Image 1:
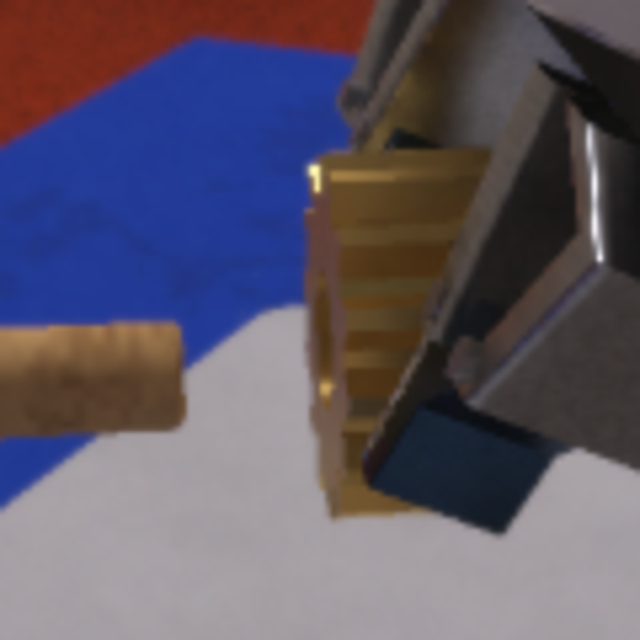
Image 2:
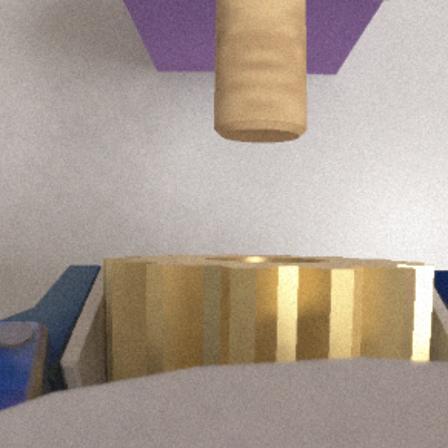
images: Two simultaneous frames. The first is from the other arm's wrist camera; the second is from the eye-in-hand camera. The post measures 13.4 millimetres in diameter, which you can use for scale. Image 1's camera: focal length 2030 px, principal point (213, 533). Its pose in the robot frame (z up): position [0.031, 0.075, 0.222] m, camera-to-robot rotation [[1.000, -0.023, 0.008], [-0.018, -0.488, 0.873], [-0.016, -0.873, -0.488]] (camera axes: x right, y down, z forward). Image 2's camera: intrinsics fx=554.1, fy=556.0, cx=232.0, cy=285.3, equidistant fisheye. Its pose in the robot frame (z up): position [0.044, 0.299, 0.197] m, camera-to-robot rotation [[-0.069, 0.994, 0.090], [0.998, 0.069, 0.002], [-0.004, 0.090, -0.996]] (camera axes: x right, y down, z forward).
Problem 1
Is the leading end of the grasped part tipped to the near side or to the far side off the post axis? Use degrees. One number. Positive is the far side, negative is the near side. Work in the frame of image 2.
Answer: 0
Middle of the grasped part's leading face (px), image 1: (324, 339)
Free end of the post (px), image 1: (182, 375)
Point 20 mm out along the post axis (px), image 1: (344, 368)
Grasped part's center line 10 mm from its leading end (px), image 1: (404, 335)
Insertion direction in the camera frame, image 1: [-1.00, 0.05, -0.06]
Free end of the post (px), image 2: (260, 136)
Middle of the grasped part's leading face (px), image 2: (268, 259)
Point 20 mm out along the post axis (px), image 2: (258, 275)
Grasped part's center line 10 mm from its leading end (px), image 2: (266, 331)
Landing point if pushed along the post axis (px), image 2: (269, 131)
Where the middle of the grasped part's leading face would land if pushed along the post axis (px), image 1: (181, 345)
